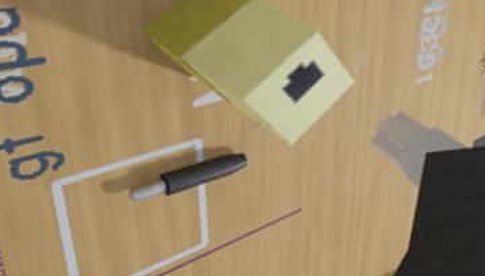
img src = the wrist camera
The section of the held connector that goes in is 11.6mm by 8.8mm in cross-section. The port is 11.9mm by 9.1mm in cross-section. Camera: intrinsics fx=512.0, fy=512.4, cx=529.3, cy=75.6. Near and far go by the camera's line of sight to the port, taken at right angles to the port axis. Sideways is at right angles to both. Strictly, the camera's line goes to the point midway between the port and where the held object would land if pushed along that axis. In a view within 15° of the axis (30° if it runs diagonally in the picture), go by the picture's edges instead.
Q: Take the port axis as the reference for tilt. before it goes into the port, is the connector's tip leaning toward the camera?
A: no
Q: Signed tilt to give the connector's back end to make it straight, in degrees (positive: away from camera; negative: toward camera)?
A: +4°
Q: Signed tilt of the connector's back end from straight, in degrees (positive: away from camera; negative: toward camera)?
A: -4°
